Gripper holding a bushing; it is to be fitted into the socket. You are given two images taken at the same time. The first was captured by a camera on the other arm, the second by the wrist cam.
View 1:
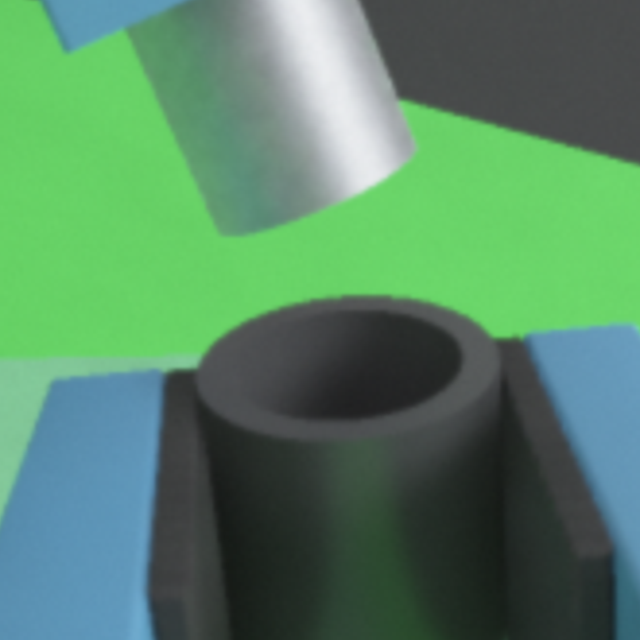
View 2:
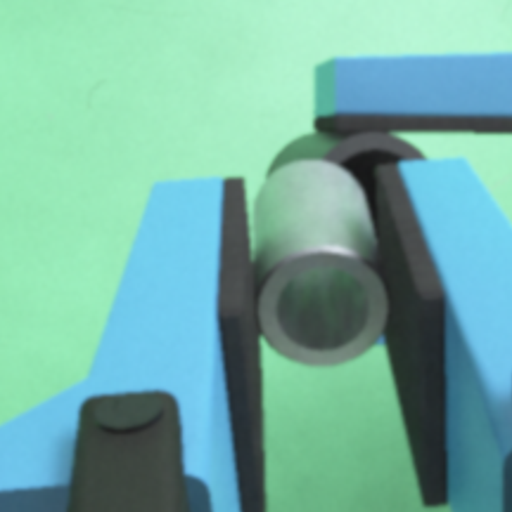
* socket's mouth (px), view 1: (347, 362)
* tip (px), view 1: (316, 188)
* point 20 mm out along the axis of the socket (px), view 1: (322, 64)
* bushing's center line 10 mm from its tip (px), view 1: (256, 50)
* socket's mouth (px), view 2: (375, 203)
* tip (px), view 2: (309, 213)
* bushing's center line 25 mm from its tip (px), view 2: (321, 299)
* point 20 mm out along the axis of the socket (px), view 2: (426, 213)
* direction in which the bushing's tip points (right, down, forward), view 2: [-0.06, -0.43, 0.90]
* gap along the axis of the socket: 7.5 mm
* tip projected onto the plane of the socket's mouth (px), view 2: (295, 209)
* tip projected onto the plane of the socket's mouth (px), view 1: (325, 287)

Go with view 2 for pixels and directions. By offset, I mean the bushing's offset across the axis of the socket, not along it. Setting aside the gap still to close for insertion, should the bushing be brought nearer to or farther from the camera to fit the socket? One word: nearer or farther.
farther

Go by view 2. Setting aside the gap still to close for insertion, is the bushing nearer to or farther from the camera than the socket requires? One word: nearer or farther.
nearer

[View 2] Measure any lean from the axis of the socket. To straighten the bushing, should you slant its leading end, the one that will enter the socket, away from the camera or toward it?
toward

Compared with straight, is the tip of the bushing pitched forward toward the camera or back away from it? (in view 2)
The tip is pitched back away from the camera.

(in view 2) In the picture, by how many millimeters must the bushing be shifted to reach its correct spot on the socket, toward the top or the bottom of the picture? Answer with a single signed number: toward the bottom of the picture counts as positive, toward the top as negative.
-3.4 mm

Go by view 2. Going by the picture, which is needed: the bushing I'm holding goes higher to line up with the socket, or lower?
higher

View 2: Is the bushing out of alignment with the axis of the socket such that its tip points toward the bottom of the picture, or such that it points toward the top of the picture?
up

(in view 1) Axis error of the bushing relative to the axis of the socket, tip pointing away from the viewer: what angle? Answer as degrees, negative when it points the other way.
-11

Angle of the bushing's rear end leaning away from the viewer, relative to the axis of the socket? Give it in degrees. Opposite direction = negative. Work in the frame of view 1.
+11
